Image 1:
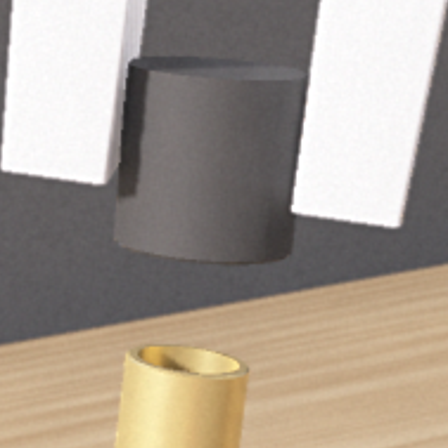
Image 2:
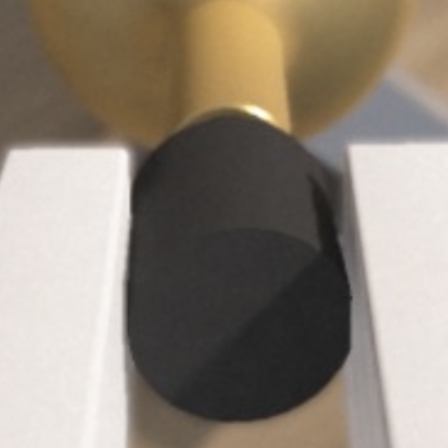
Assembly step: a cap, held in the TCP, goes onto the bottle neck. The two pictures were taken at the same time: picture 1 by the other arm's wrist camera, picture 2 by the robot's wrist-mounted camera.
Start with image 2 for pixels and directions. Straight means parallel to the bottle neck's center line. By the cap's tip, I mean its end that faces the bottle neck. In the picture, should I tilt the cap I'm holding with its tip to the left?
No
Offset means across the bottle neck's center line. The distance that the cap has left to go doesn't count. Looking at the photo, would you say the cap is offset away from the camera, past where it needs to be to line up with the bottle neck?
No
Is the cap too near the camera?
Yes
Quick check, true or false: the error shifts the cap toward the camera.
True
